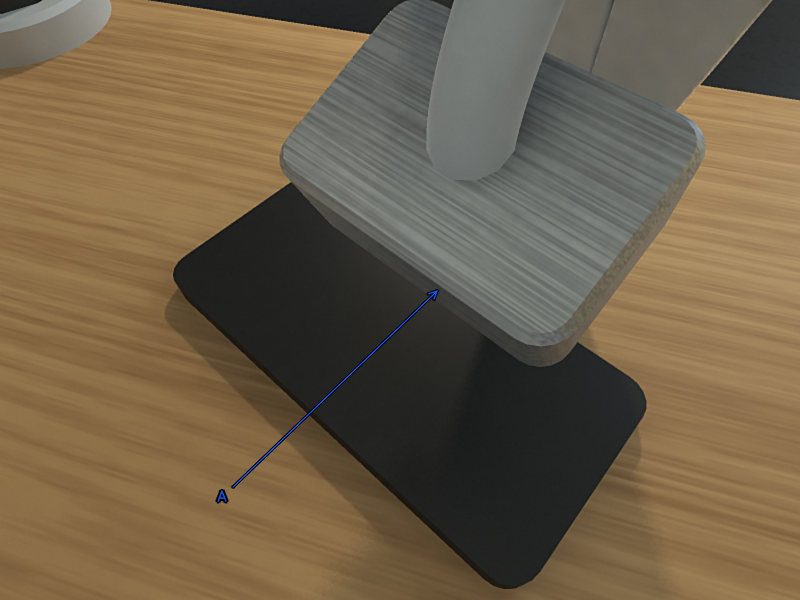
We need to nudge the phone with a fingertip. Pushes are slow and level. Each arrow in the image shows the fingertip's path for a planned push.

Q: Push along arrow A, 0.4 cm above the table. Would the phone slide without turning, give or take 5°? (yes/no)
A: yes
